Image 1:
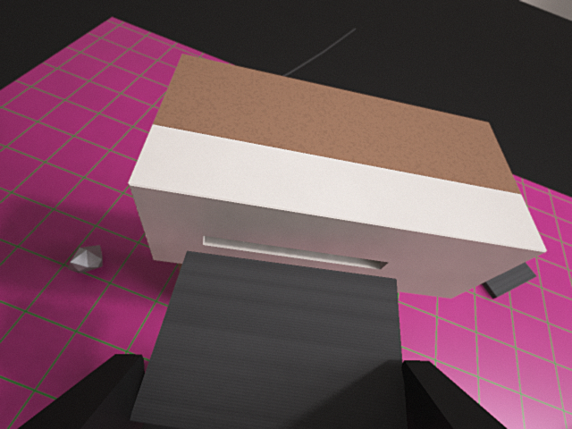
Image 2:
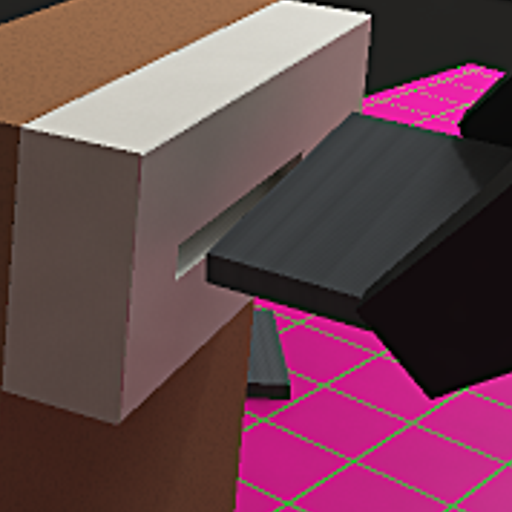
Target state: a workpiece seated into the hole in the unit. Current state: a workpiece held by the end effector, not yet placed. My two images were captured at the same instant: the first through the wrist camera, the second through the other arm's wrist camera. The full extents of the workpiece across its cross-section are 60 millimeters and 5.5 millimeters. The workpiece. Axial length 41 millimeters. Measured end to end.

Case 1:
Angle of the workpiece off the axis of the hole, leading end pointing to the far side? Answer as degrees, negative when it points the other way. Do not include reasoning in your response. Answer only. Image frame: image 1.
+1
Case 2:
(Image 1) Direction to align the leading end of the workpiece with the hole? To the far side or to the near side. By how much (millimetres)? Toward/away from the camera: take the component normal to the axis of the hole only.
Far side, 7.6 mm
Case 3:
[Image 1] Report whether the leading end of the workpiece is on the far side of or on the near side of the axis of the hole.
Near side
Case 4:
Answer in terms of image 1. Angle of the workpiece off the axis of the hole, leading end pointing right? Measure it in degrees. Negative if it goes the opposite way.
+4
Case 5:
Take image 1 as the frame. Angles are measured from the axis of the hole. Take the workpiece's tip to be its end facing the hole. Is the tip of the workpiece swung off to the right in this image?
Yes.
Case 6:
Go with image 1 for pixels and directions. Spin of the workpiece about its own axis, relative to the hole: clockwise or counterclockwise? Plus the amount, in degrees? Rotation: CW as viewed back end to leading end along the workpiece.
Counterclockwise, 10°
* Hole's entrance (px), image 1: (297, 253)
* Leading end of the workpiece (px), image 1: (289, 268)
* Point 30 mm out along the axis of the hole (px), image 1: (294, 352)
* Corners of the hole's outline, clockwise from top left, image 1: (203, 235), (388, 262), (380, 269), (203, 244)
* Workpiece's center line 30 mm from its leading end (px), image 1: (274, 383)
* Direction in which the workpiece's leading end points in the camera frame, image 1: [0.13, -0.82, 0.56]
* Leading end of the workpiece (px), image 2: (284, 189)
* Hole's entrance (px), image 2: (245, 209)
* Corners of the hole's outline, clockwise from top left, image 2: (178, 245), (302, 150), (300, 180), (175, 280)
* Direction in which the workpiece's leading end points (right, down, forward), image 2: [-0.88, -0.14, 0.45]
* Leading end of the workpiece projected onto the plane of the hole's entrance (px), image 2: (240, 179)
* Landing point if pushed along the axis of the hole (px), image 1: (291, 242)
